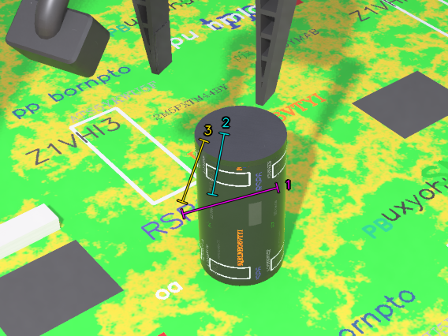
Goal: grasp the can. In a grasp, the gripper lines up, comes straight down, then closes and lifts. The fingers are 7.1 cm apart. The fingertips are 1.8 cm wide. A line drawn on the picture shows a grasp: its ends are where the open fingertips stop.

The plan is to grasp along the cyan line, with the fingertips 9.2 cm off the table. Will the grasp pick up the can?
Yes
